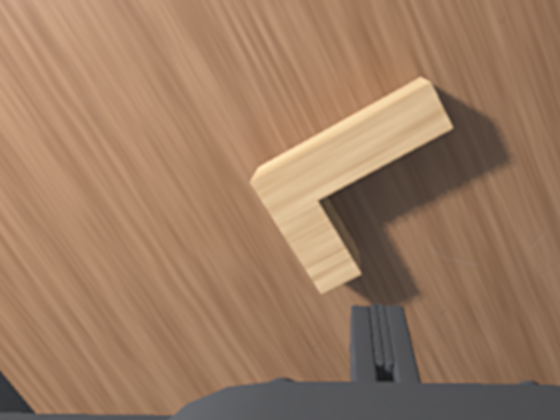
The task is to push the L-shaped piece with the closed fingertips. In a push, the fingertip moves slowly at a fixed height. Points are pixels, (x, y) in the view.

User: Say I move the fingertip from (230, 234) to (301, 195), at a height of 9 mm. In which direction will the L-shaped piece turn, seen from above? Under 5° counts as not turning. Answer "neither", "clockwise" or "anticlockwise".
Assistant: neither
